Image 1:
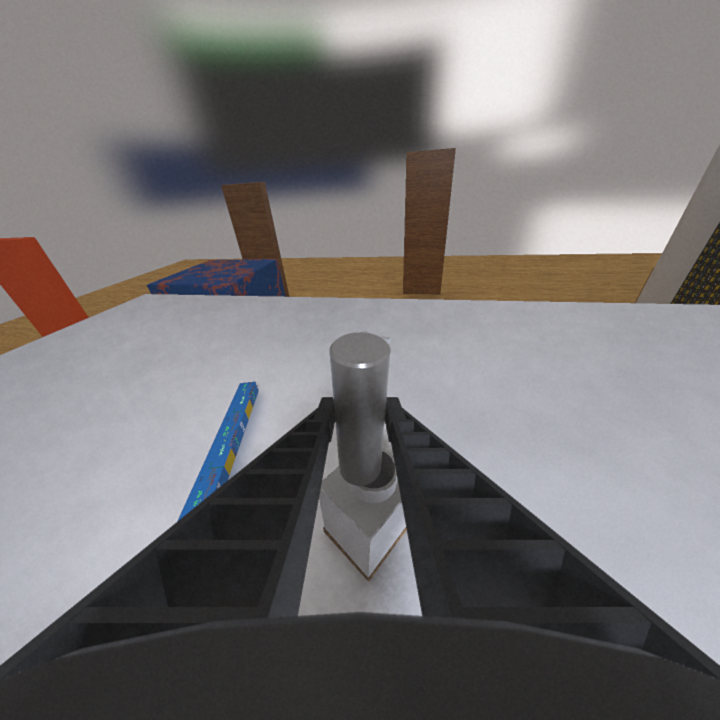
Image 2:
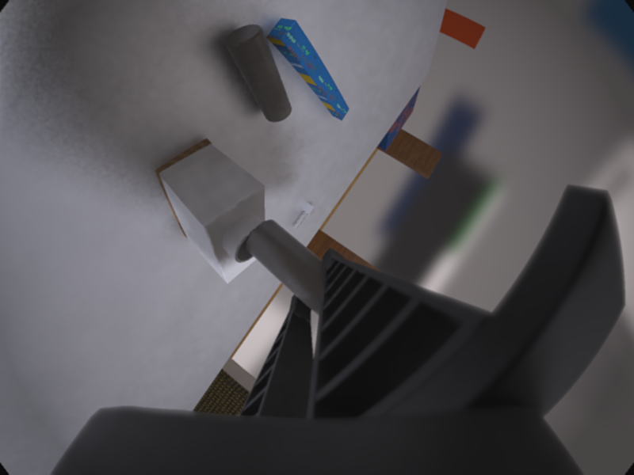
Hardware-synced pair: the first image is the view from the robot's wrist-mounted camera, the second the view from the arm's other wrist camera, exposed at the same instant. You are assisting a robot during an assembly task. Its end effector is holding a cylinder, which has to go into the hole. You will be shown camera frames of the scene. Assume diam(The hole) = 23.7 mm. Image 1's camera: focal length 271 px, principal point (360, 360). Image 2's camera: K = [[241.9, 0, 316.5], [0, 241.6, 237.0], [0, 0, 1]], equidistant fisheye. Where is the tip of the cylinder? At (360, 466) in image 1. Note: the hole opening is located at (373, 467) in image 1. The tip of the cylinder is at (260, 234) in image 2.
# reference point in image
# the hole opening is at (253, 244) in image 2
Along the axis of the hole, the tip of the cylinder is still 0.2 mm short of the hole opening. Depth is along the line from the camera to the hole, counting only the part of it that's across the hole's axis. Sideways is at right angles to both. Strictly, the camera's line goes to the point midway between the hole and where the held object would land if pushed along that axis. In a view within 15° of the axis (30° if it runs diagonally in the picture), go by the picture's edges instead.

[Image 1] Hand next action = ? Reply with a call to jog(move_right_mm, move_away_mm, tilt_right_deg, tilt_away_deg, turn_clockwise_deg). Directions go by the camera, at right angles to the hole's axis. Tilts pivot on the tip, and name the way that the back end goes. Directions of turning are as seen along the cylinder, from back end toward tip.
jog(7.3, 0.0, 0, 0, 0)
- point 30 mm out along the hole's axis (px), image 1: (375, 432)
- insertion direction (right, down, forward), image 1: [0.00, 0.80, 0.60]
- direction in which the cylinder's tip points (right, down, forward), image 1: [0.00, 0.80, 0.60]
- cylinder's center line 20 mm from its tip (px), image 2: (285, 257)
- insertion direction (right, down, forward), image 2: [-0.75, -0.61, 0.25]
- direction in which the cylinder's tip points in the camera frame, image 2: [-0.75, -0.61, 0.25]
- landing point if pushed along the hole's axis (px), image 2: (259, 234)
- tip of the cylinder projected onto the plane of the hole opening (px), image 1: (360, 466)
